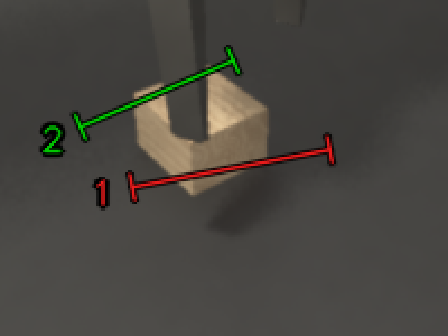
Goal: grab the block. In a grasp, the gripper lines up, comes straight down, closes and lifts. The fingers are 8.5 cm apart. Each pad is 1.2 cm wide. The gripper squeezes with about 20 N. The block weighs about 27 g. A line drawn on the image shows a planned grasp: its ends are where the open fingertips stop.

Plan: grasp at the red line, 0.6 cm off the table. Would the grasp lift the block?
No.
